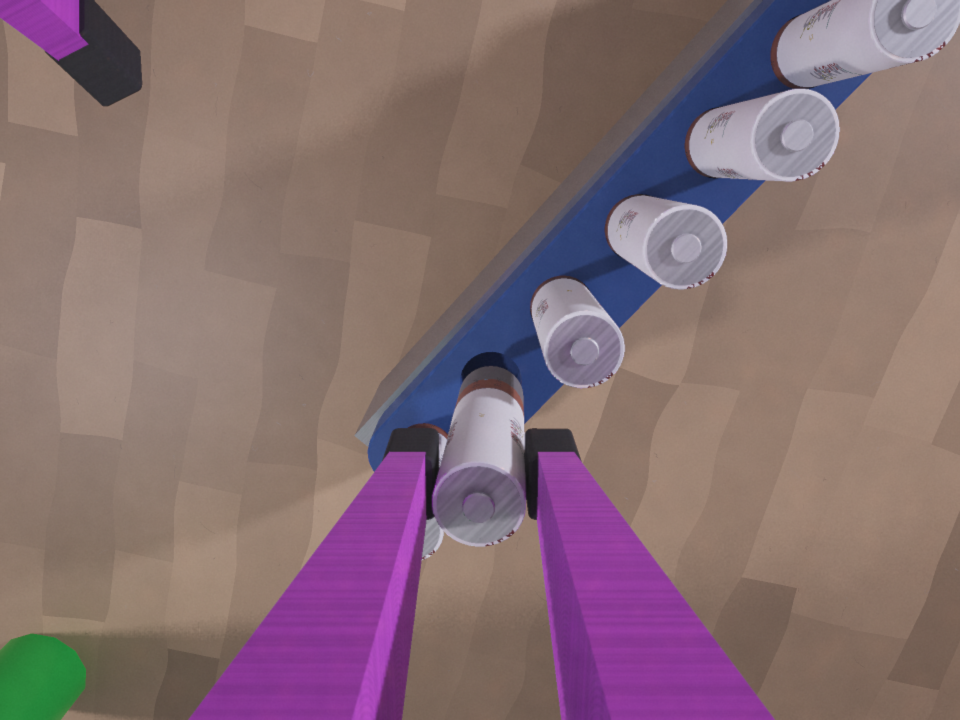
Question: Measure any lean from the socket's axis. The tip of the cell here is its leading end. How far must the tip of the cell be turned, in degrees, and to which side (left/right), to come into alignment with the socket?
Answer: 2 degrees, left
